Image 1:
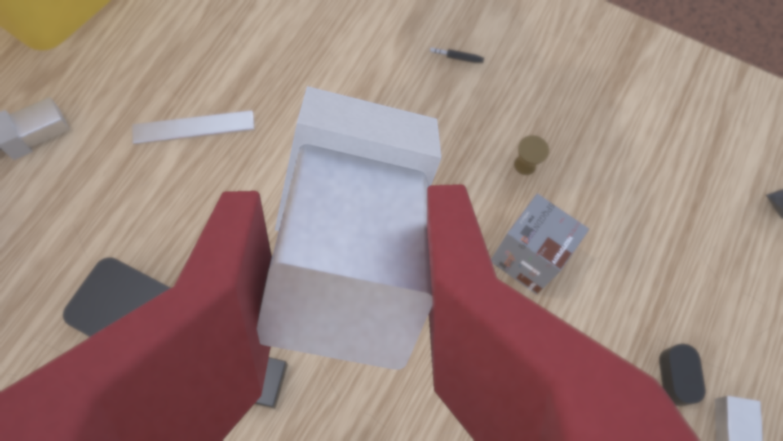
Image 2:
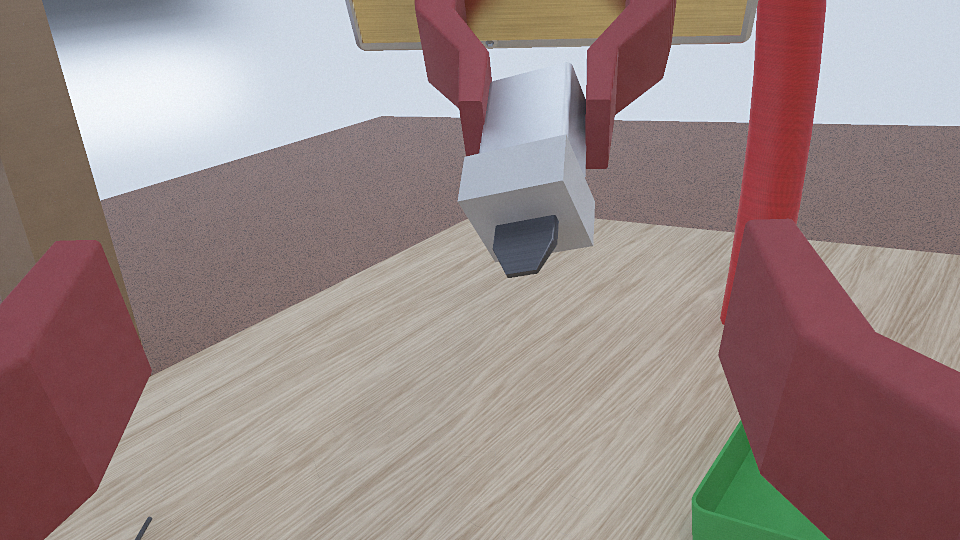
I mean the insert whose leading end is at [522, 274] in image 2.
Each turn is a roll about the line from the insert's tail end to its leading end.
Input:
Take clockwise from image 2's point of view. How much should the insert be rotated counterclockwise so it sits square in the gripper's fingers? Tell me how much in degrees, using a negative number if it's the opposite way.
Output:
-17
